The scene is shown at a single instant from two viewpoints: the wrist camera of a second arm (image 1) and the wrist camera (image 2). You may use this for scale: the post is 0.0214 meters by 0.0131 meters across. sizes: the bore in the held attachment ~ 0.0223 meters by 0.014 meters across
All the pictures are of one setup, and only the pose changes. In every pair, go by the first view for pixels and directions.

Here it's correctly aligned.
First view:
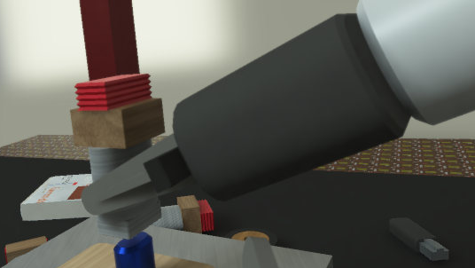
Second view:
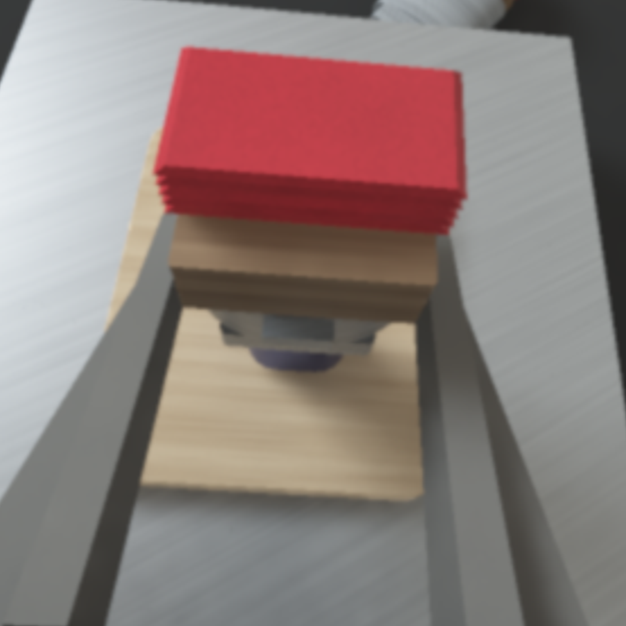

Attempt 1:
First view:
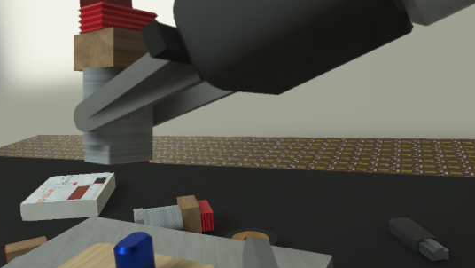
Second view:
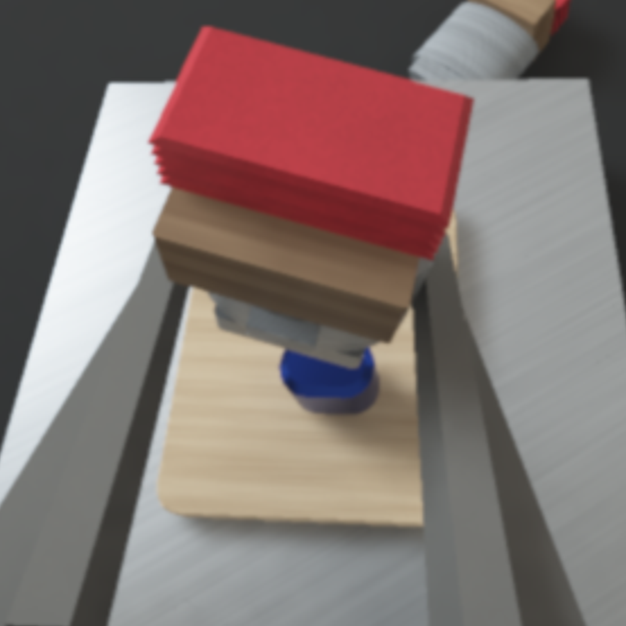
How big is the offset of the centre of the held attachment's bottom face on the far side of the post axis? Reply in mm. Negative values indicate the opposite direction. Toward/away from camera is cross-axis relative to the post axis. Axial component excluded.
1.5
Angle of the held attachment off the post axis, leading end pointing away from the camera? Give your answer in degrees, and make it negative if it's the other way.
-8
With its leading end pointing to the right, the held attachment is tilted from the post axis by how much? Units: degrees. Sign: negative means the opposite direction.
-7
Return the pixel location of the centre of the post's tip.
x=132, y=239
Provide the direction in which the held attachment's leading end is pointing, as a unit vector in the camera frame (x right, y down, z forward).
[0.00, 1.00, 0.01]

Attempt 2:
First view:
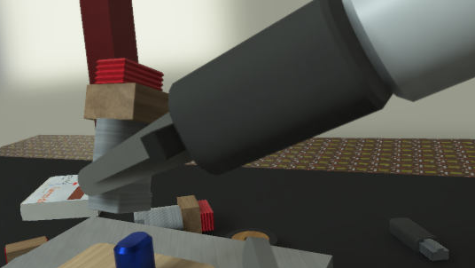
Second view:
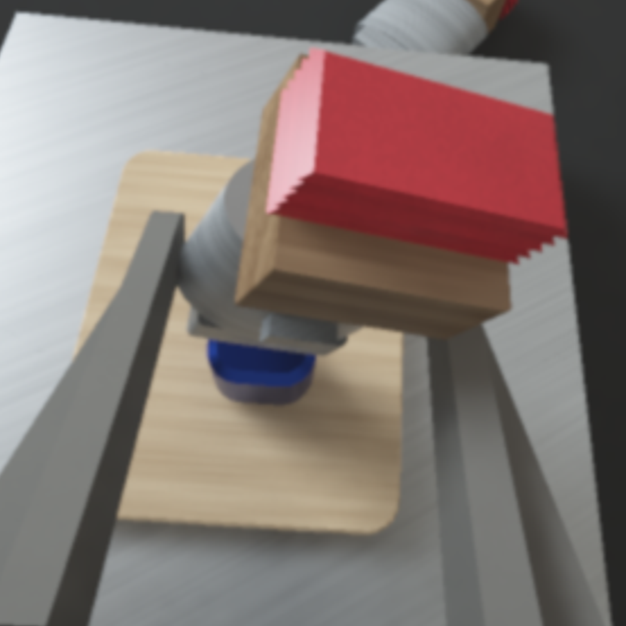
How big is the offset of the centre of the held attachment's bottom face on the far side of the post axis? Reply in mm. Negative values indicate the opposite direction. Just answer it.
3.7
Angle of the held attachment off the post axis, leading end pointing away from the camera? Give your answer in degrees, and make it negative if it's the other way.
-14
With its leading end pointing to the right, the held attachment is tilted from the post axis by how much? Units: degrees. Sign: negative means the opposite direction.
-12
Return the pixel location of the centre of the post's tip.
x=132, y=239
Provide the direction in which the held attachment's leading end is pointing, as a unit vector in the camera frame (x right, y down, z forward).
[-0.08, 0.99, -0.11]

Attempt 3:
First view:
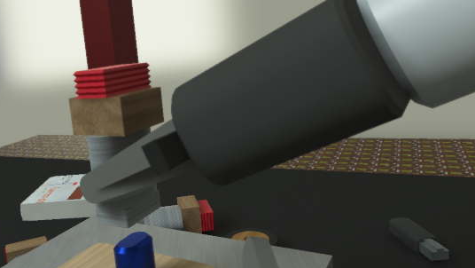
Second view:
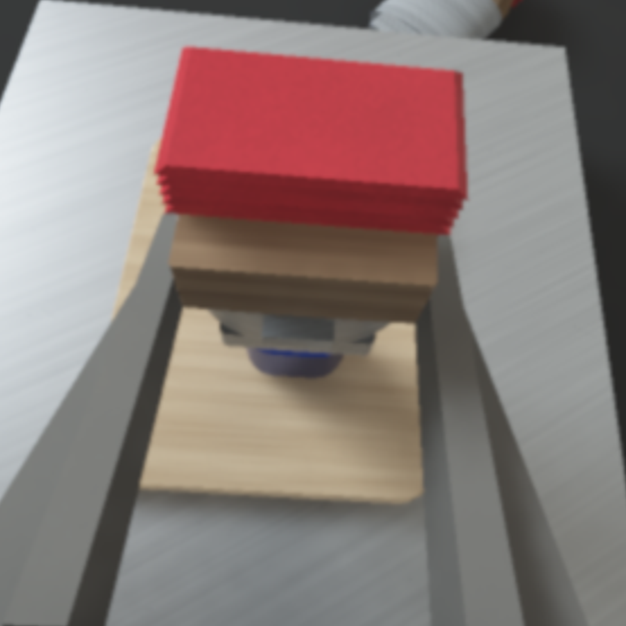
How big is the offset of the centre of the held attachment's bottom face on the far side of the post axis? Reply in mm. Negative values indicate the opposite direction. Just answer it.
0.3
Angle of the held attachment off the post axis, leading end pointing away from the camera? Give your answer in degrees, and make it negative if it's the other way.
0
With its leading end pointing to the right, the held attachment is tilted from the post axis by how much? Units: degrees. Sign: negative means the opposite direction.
0
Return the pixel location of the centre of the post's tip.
x=132, y=239
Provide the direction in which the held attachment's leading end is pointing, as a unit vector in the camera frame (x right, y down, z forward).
[0.10, 0.98, 0.15]
